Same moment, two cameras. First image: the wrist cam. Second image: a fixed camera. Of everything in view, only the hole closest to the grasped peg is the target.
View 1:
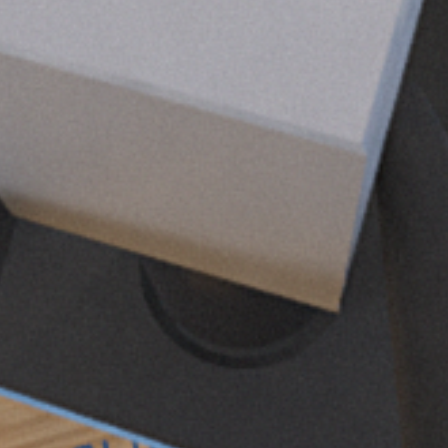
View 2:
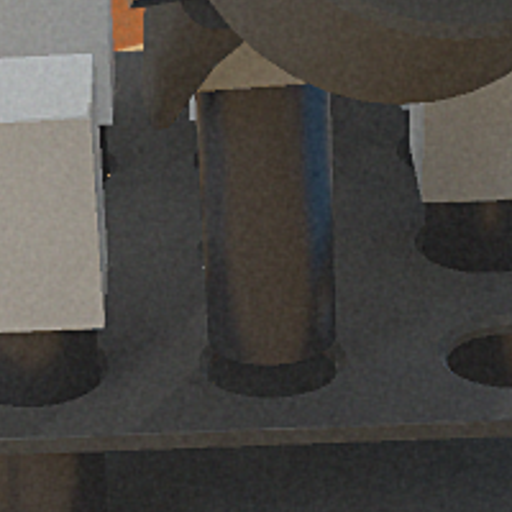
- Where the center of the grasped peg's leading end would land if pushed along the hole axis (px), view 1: [245, 256]
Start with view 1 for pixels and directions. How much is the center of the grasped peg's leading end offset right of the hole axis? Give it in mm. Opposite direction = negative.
0.0
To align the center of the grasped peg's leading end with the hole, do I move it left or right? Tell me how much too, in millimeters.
0.0 mm
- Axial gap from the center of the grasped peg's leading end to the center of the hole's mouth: 6.2 mm
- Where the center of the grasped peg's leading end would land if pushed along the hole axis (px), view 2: [272, 359]
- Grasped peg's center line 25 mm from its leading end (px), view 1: [237, 208]
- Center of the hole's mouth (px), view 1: [245, 256]
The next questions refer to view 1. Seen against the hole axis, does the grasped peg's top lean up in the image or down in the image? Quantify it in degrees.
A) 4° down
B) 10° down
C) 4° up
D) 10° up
C
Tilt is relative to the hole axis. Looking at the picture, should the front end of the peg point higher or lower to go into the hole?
higher
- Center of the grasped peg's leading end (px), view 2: [271, 336]
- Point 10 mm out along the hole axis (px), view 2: [271, 322]
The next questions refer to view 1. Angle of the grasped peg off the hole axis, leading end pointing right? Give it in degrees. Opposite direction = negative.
0
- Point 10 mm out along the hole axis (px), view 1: [242, 246]
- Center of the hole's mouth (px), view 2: [272, 359]
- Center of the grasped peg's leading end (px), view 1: [243, 250]
